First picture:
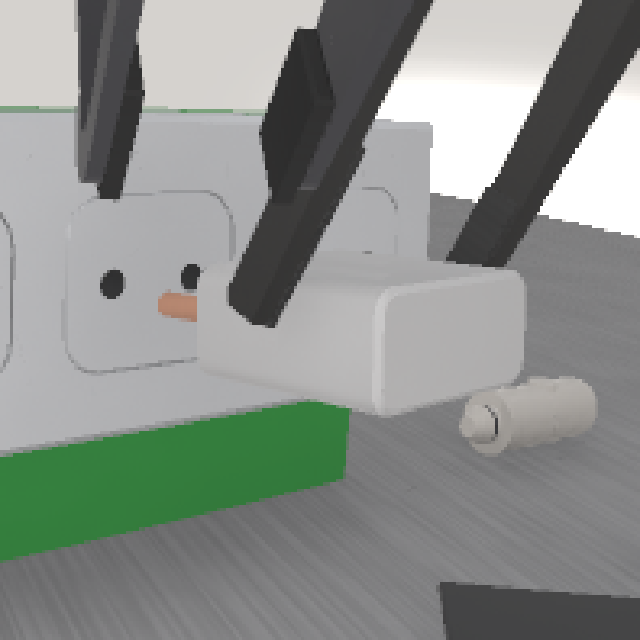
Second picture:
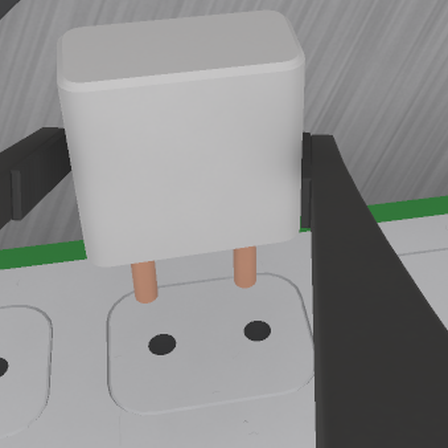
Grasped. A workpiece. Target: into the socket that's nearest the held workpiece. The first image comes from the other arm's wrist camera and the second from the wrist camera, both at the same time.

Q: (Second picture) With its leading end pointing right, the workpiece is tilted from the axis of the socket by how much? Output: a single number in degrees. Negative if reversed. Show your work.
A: Leading end at (196, 288)
50 mm back along its center line: (181, 71)
If it were straight, that would be at (179, 63)
The difference has a component of 1.6 px right
At about 6.31 px/mm, that's 1.6 / 6.31 = 0.3 mm
Its rear end leans asin(0.3 / 50) = 0° that way
Answer: 0
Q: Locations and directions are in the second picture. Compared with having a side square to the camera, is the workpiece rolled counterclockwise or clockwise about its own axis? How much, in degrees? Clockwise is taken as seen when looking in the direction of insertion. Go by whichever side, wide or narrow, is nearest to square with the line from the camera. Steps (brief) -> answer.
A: Across its leading end, its midline runs from (135, 298) to (255, 279)
Square to the camera, that would run from (135, 294) to (256, 283)
So it's rolled about 4° counterclockwise
Answer: Counterclockwise, 4°
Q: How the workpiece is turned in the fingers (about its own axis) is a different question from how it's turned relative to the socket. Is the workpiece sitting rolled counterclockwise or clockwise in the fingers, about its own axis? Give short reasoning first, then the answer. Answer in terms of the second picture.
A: Across its leading end, its midline runs from (135, 298) to (255, 279)
Square in the fingers, that would run from (136, 287) to (256, 290)
So it's rolled about 14° counterclockwise
Answer: Counterclockwise
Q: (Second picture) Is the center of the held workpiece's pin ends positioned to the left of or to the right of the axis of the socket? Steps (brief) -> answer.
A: Leading end at (196, 288), socket at (210, 337)
Gap along the axis ≈ 12.3 mm
Pushed straight in, it lands at (199, 333)
Its miss has a component of 10.0 px left
Scale that way ≈ 5.05 px/mm
Offset = 10.0 / 5.05 = 2.0 mm
Answer: Left
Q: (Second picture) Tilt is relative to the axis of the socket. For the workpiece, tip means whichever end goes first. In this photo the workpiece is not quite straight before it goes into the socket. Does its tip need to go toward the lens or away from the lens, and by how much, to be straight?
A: Toward the lens, 3°
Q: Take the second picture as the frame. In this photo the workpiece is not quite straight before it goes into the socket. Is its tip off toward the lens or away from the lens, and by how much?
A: Away from the lens, 3°
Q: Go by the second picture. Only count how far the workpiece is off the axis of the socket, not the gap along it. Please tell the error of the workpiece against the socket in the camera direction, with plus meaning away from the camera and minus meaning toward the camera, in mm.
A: +1.4 mm
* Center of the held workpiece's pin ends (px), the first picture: (206, 298)
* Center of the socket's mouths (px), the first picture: (153, 280)
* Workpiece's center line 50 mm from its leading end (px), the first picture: (432, 335)
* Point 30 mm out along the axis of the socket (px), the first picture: (270, 306)
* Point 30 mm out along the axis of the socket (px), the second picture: (202, 222)
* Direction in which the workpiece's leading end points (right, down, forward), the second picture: [-0.02, 0.81, 0.58]
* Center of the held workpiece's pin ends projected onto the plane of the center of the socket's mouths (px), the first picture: (160, 288)
